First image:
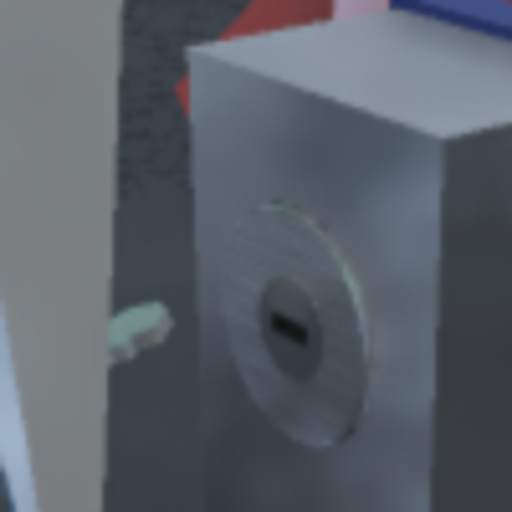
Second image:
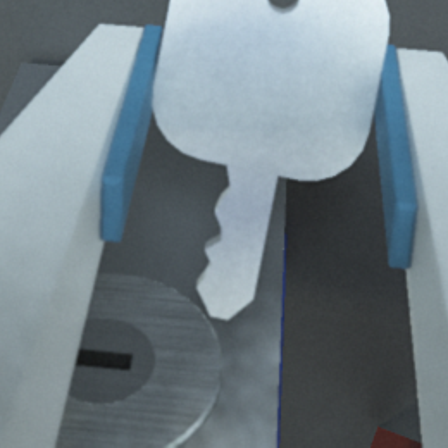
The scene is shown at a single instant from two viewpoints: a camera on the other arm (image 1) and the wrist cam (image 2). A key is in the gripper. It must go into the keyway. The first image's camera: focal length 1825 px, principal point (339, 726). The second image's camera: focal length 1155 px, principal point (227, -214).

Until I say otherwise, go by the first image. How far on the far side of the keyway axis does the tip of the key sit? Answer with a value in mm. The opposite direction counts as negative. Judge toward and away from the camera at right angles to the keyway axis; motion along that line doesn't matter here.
+12.8
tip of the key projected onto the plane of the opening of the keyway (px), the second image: (216, 369)
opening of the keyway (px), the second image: (102, 359)

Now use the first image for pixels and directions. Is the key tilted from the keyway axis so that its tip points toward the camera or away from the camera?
toward

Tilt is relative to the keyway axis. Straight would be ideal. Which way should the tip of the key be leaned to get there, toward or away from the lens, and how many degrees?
Away from the lens, 16°
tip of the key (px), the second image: (219, 313)
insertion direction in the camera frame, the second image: [-0.05, 0.94, 0.34]
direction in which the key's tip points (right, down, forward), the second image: [-0.20, 0.98, -0.01]
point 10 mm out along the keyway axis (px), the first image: (223, 348)
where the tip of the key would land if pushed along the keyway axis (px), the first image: (223, 297)
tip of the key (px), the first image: (165, 313)
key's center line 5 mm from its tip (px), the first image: (132, 333)
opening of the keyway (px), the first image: (290, 329)

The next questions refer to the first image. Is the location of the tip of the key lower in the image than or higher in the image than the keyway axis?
higher

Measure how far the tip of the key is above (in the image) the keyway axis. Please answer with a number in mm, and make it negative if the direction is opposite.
+6.0
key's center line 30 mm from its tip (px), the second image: (268, 68)

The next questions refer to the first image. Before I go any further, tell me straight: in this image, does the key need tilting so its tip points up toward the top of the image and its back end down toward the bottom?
No

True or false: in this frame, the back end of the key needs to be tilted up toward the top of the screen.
True

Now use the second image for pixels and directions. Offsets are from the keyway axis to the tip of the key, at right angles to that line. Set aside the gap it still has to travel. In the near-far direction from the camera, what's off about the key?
It's too near the camera.

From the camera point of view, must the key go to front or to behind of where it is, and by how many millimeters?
To behind, 1.2 mm

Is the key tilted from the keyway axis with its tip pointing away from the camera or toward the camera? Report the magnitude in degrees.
toward, 20 degrees
